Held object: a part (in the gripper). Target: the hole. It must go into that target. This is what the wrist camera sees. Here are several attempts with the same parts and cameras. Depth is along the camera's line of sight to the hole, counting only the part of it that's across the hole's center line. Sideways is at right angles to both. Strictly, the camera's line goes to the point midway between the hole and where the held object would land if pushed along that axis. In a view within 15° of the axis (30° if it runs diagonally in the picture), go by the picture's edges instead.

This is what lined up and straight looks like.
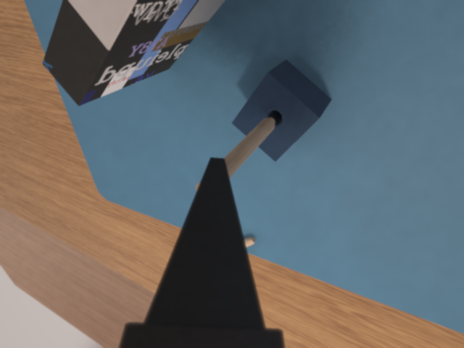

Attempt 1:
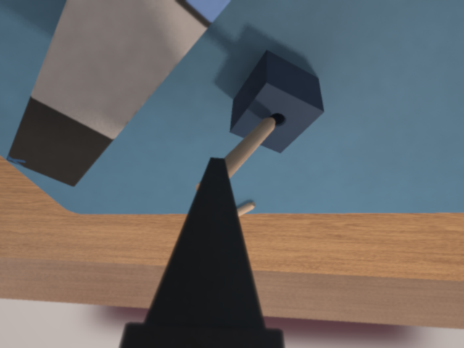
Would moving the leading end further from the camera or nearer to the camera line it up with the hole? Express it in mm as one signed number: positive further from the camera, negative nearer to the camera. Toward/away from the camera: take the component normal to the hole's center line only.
0.5

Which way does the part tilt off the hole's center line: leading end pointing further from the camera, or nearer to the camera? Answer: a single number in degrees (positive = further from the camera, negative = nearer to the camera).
21

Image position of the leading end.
[271, 121]

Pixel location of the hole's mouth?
[276, 119]

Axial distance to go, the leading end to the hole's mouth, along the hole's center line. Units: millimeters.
1.5 mm

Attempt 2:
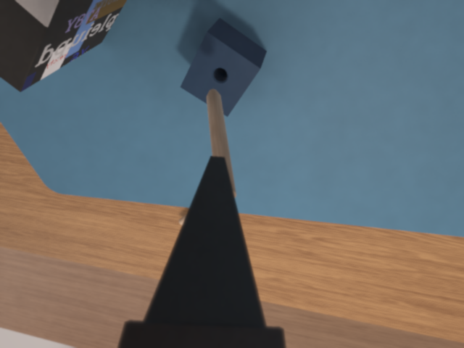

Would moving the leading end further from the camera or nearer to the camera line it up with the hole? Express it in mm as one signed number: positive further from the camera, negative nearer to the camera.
2.4

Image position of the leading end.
[212, 92]

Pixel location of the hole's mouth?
[220, 75]

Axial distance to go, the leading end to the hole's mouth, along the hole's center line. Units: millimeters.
24.3 mm

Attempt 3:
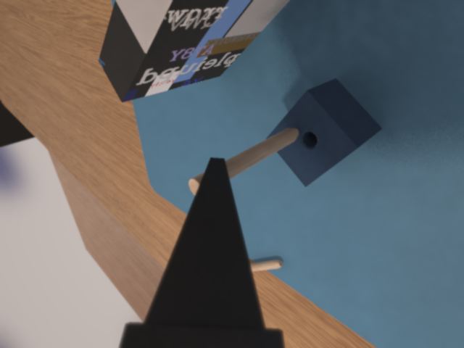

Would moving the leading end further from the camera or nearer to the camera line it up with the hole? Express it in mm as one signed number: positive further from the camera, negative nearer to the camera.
-4.8

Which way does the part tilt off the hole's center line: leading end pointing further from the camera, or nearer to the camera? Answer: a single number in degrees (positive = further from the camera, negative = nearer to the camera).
1

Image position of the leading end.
[295, 132]

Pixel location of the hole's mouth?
[309, 140]

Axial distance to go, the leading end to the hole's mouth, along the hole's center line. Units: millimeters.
0.2 mm
